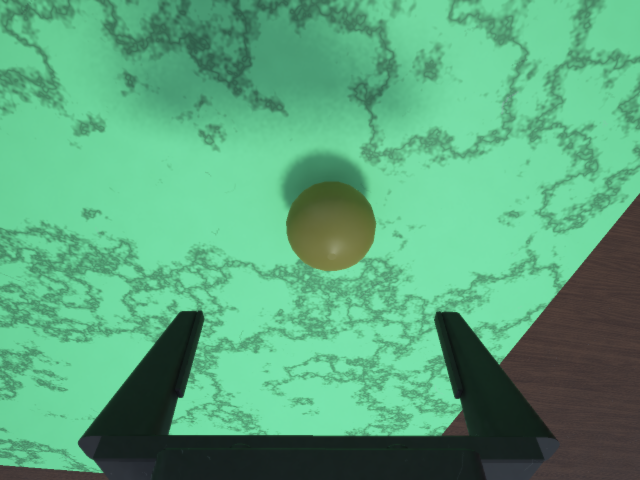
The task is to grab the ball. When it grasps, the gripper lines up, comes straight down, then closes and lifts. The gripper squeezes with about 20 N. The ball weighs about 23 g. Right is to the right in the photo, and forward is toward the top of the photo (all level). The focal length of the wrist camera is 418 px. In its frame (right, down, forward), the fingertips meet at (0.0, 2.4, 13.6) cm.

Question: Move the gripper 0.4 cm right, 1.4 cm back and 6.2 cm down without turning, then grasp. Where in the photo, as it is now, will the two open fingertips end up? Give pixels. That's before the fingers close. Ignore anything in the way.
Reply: (247, 230) and (410, 231)

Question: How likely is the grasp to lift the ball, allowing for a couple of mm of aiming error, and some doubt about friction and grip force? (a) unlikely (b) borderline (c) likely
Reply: c
